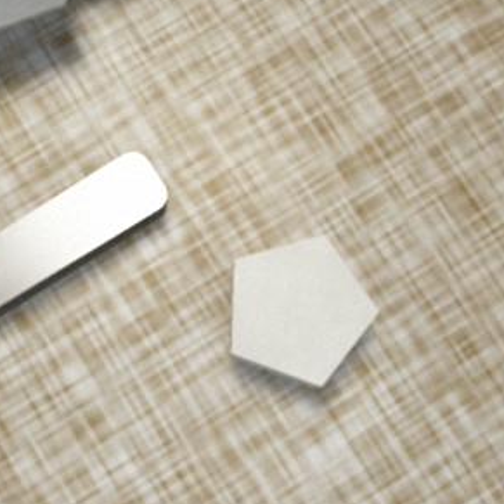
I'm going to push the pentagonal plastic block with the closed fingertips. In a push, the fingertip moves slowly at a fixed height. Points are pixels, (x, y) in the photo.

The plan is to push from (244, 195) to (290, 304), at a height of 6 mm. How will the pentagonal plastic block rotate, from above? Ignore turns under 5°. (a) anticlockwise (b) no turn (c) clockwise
b
